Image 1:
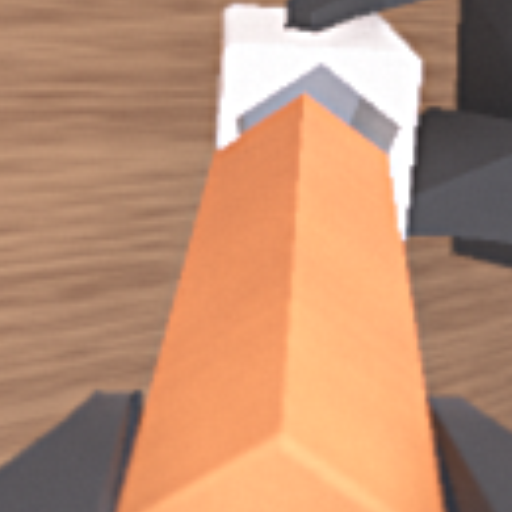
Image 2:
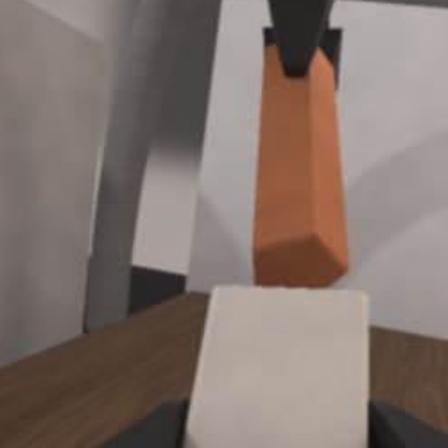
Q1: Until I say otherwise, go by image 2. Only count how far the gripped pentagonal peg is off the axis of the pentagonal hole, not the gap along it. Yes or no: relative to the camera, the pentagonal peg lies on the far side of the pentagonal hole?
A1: Yes
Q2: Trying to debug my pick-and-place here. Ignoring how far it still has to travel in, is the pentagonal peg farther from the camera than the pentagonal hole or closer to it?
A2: Farther
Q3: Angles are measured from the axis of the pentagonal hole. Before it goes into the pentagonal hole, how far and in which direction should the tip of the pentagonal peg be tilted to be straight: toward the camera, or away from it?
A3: 5° away from the camera
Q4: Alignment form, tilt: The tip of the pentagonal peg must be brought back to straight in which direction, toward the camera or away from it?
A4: The tip must be brought back 5° away from the camera.
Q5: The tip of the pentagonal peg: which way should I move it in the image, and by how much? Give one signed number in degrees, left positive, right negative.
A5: 4°
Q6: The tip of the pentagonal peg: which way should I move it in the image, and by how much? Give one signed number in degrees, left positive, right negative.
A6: 4°
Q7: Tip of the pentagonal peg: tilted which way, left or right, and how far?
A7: 4° to the right
